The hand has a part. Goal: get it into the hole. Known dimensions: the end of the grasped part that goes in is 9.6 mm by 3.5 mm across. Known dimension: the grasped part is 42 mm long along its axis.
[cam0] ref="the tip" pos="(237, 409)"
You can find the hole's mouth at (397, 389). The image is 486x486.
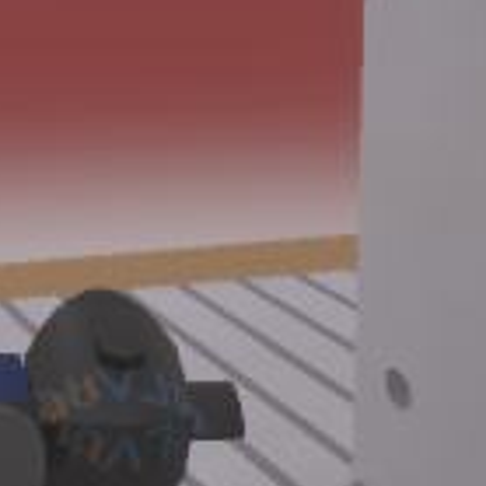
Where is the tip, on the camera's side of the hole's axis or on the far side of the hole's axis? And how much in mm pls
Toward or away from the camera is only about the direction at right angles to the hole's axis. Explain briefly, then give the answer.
Tip at (237, 409), hole at (397, 389)
Gap along the axis ≈ 20.2 mm
Pushed straight in, it lands at (404, 397)
Its miss has a component of 6.5 px towards the camera
Scale that way ≈ 2.45 px/mm
Offset = 6.5 / 2.45 = 2.7 mm
Final answer: 2.7 mm to the camera's side
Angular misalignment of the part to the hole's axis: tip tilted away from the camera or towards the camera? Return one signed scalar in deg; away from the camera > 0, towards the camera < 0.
1
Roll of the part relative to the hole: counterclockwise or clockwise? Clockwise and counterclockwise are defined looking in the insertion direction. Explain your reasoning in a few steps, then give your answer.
Across its tip, its midline runs from (235, 419) to (239, 398)
Matched to the hole, that would run from (236, 422) to (237, 395)
So it's rolled about 28° clockwise
Final answer: Clockwise
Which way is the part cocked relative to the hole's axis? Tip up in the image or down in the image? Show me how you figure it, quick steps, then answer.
Tip at (237, 409)
20 mm back along its center line: (69, 416)
If it were straight, that would be at (69, 421)
The difference has a component of 5.4 px up in the image
At about 8.63 px/mm, that's 5.4 / 8.63 = 0.6 mm
Its back end leans asin(0.6 / 20) = 2° that way, so its tip points down in the image
Final answer: Down
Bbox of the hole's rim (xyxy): [385, 368, 410, 411]
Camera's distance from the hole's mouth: 24.9 cm
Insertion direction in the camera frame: [0.99, -0.08, 0.08]
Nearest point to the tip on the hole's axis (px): (232, 401)
